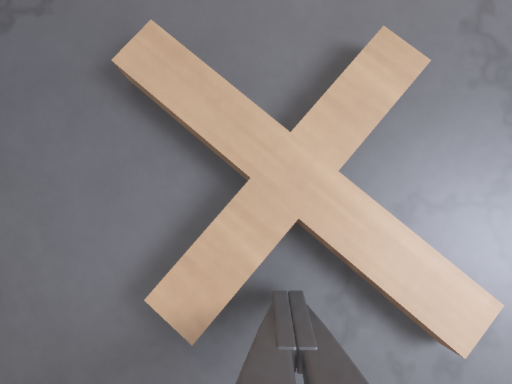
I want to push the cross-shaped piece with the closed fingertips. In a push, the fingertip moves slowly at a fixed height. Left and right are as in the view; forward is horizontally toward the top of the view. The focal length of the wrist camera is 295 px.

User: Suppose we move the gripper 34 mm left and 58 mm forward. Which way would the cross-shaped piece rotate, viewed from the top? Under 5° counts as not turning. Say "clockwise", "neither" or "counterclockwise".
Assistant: clockwise

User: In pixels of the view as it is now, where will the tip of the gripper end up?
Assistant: [199, 150]
